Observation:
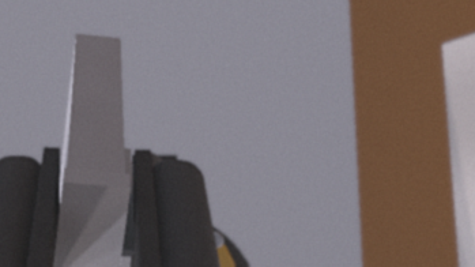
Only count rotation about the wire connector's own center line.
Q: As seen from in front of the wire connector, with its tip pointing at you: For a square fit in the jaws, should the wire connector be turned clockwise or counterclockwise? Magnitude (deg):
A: clockwise, 5°
